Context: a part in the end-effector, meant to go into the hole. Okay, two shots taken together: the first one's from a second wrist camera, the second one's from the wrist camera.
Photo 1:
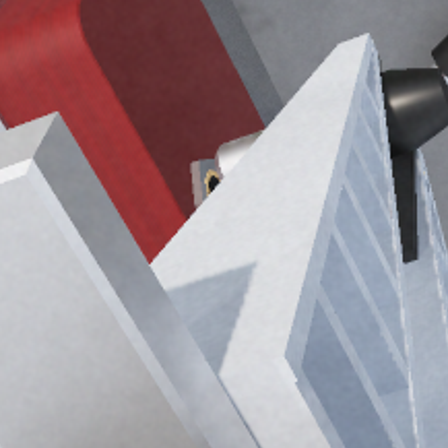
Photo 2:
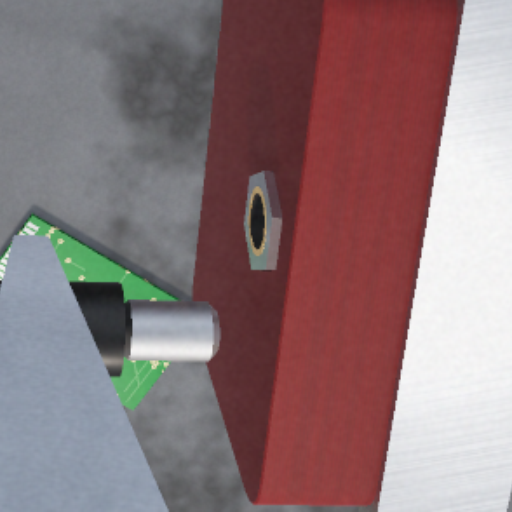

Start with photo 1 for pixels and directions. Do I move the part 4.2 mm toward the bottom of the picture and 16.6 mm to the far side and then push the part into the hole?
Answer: Yes. It's already straight, so go ahead.
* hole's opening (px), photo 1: [219, 199]
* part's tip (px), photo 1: [223, 171]
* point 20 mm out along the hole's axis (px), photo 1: [324, 163]
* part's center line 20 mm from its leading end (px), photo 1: [338, 131]
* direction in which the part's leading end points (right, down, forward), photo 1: [-0.92, 0.32, 0.22]
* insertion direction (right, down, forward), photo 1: [-0.92, 0.32, 0.22]
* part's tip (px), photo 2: [215, 331]
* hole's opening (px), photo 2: [257, 221]
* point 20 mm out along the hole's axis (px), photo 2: [129, 217]
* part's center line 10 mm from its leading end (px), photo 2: [147, 329]
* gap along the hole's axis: 7.9 mm
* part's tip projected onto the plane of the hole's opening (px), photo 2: [269, 332]
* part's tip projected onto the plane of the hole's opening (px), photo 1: [178, 186]
